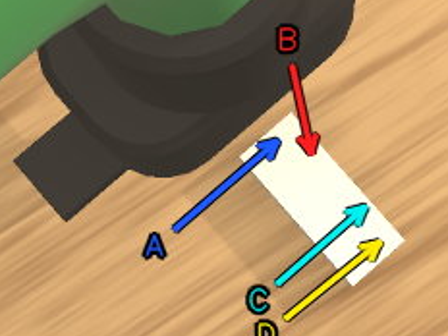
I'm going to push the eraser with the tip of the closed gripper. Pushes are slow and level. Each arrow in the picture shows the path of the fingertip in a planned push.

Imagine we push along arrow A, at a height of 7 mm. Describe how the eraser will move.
It slides, and turns clockwise by about 30° (seen from above).
